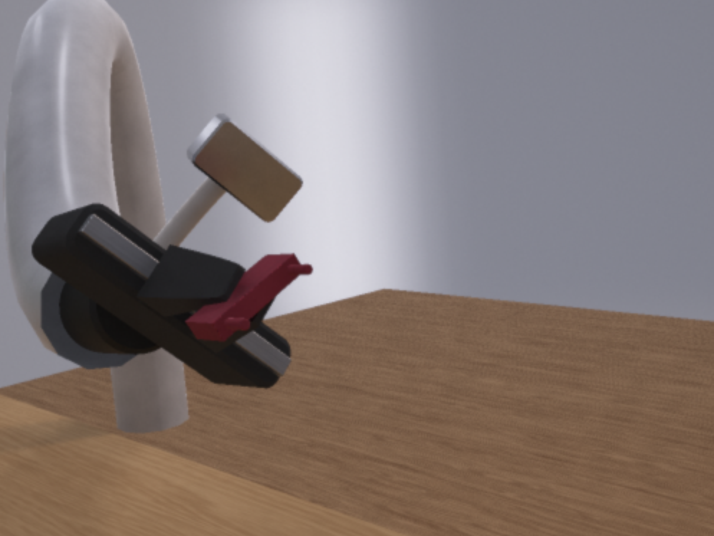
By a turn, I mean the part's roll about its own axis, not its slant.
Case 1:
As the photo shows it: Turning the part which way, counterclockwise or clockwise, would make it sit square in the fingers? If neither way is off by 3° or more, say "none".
counterclockwise

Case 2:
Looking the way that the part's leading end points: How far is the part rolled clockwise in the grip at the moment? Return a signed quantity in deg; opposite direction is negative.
-19

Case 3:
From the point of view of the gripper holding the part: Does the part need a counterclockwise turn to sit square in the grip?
no
